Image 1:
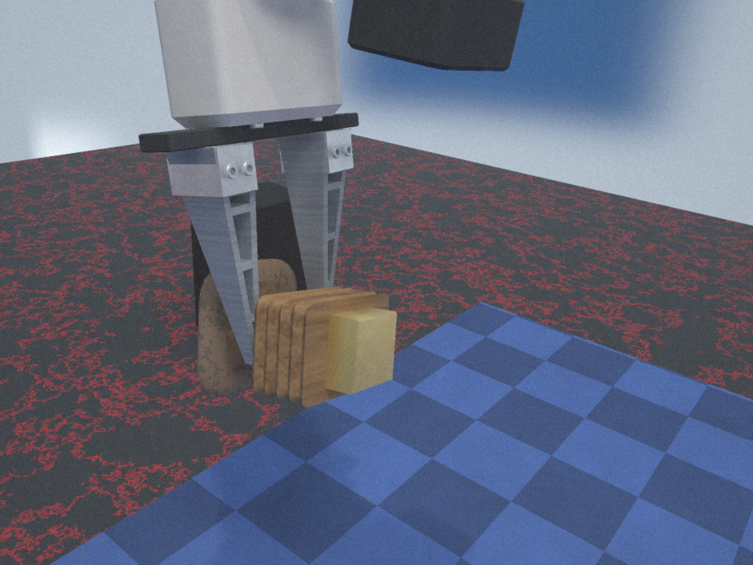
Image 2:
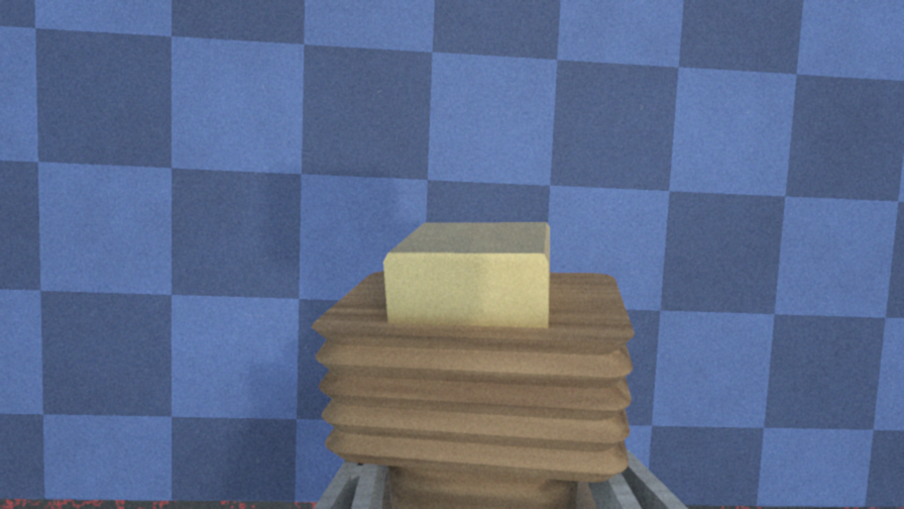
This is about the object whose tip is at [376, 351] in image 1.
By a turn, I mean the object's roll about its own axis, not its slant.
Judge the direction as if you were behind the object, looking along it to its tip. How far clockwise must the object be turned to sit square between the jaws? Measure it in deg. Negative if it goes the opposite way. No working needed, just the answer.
12
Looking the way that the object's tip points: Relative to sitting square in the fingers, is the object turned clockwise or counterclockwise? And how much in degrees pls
counterclockwise, 12 degrees
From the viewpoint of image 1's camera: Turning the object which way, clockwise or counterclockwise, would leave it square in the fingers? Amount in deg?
counterclockwise, 12 degrees
